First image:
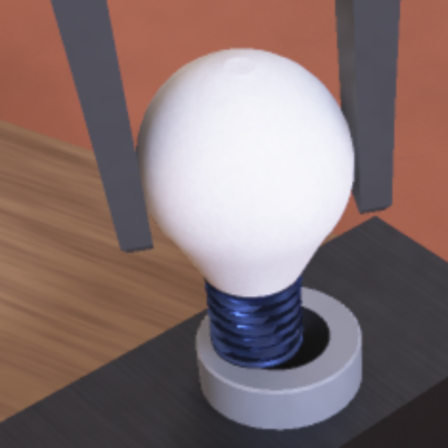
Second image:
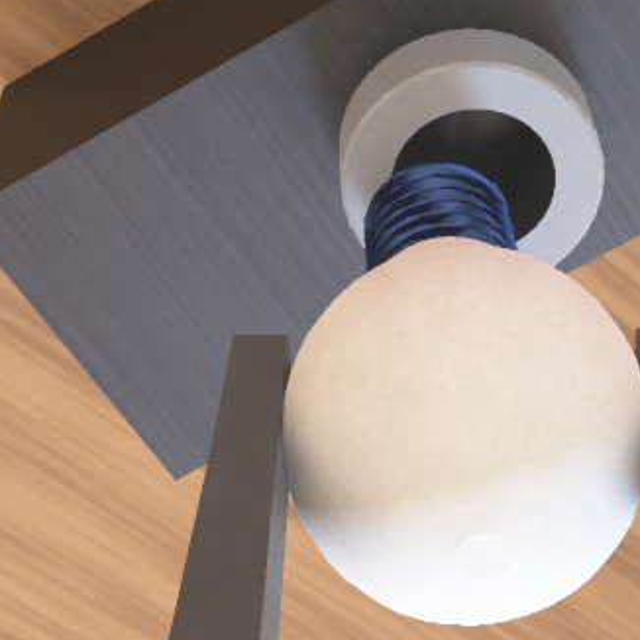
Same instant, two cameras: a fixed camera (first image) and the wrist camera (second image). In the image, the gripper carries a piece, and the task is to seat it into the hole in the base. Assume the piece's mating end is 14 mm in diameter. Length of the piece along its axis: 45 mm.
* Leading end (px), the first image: (257, 339)
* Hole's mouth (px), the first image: (278, 335)
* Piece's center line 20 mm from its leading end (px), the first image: (250, 230)
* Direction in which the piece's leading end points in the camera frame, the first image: [-0.03, 0.68, 0.73]
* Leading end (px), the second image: (436, 222)
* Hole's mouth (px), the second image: (473, 183)
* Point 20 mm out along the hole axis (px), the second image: (493, 300)
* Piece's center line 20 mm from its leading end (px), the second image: (454, 347)
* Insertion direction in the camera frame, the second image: [-0.06, -0.41, 0.91]
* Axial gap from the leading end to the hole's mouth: 2.2 mm
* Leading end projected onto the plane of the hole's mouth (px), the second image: (434, 210)
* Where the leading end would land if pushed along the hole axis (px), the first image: (258, 351)

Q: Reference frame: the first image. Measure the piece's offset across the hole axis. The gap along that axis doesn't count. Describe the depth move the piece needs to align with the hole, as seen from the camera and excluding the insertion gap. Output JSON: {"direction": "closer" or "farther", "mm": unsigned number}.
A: {"direction": "farther", "mm": 3.2}

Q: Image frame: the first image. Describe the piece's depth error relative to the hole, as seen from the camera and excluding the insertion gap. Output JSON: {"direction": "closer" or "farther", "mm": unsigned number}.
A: {"direction": "closer", "mm": 3.2}

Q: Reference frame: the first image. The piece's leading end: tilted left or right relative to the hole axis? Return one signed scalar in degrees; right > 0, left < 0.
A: -1

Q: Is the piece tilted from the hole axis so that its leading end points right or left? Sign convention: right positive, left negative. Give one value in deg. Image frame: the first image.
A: -1
